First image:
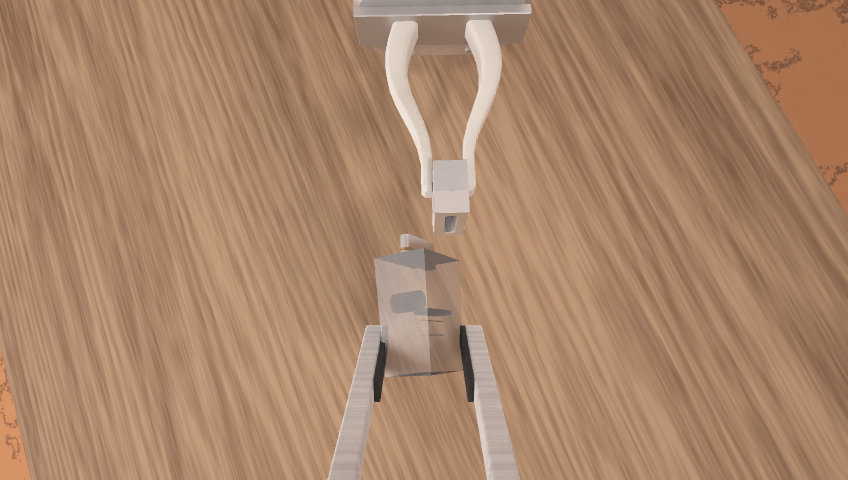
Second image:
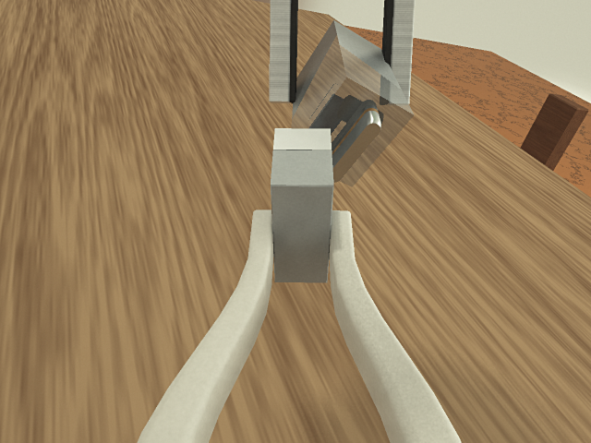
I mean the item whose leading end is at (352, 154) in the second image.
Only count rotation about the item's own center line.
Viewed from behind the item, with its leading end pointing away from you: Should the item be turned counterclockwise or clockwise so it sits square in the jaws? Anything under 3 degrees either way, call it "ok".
Clockwise
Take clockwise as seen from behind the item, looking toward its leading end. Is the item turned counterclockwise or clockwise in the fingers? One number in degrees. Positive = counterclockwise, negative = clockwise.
31
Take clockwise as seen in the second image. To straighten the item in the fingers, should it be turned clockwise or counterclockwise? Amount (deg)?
Counterclockwise, 31 degrees
